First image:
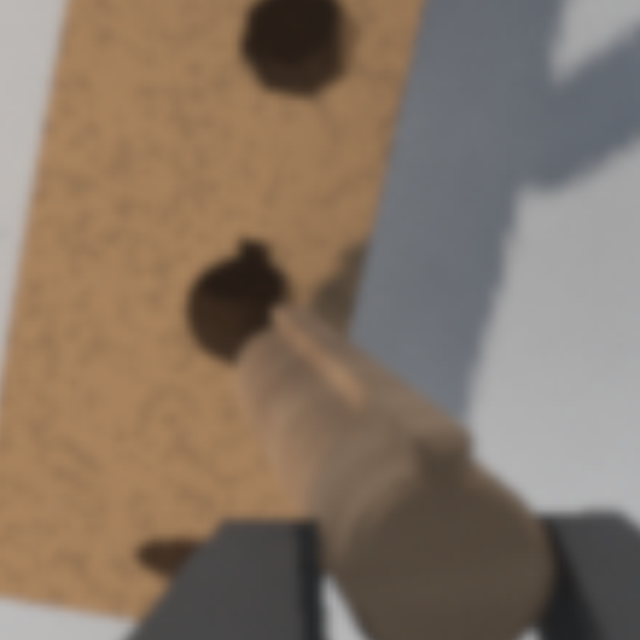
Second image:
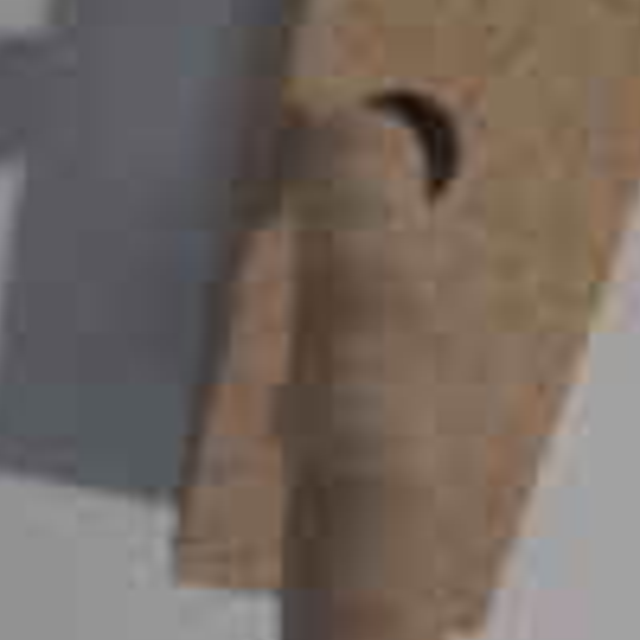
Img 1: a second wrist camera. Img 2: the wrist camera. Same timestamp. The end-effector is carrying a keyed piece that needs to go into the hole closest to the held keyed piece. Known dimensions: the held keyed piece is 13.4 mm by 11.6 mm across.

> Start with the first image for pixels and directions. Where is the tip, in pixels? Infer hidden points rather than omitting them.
(290, 379)
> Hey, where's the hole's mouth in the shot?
(242, 310)
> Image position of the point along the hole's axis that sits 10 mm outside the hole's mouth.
(245, 336)
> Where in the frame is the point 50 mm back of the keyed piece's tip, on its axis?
(352, 456)
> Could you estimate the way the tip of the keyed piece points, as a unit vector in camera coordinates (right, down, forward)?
[-0.18, -0.08, 0.98]
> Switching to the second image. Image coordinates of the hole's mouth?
(397, 153)
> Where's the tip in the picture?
(361, 162)
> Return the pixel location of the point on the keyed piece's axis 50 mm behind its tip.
(362, 534)
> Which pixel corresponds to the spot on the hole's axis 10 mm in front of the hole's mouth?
(404, 191)
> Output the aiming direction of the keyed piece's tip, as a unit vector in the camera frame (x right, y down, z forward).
[-0.01, -0.72, 0.69]
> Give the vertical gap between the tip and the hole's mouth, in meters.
0.0132 m
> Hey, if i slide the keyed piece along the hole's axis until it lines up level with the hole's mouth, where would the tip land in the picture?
(354, 113)
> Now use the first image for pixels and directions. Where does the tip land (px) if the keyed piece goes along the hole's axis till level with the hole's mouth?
(283, 343)
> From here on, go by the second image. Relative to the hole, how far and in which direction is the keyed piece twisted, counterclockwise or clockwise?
It's twisted 12° counterclockwise.
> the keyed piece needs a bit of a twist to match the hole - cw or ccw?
cw
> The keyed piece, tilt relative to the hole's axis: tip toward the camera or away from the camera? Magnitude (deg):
Toward, 10°
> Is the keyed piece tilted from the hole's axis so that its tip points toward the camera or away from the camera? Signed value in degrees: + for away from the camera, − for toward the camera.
-10
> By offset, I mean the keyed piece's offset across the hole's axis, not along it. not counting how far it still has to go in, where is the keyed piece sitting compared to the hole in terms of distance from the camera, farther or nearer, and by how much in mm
nearer, 4.7 mm
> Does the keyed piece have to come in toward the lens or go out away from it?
out
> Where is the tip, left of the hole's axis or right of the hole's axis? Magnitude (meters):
Left, 0.0036 m
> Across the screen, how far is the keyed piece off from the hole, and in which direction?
3.6 mm to the left
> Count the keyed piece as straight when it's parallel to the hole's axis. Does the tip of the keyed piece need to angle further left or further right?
Further left
